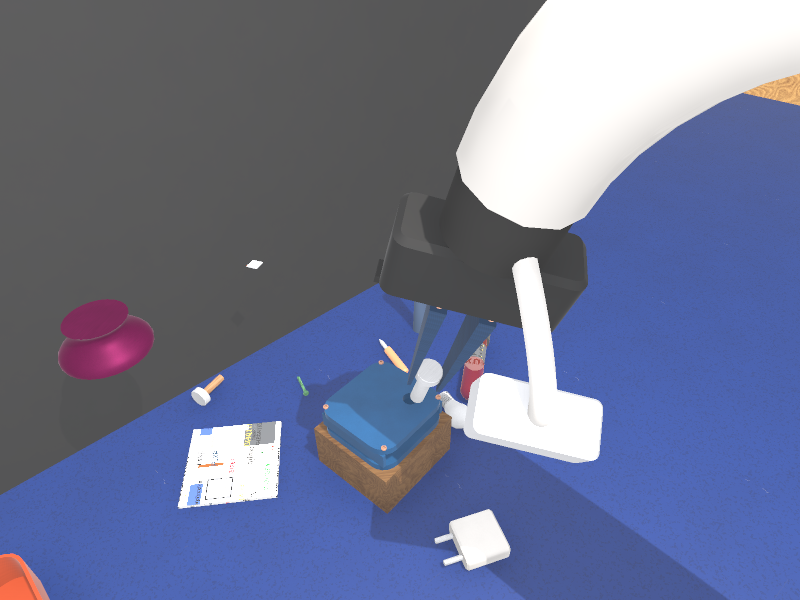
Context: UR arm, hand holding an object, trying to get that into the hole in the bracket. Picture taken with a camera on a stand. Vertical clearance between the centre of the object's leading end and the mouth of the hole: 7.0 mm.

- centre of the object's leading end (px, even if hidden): (416, 397)
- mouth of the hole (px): (410, 398)
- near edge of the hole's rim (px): (410, 404)
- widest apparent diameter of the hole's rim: 15 px
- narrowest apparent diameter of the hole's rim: 11 px
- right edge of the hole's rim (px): (417, 398)
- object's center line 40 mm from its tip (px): (427, 374)
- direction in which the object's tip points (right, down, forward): [-0.19, 0.58, 0.79]
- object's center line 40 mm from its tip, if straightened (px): (416, 363)
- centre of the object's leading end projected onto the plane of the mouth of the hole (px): (416, 402)
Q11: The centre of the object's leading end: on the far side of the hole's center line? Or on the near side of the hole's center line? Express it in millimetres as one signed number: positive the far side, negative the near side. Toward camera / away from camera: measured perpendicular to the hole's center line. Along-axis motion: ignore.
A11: -5
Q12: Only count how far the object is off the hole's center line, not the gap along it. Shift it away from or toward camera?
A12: Away
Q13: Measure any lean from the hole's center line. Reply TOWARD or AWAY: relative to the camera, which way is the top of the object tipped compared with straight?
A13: TOWARD
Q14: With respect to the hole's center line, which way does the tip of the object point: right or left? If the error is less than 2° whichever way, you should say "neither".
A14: left
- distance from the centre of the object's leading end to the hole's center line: 7 mm
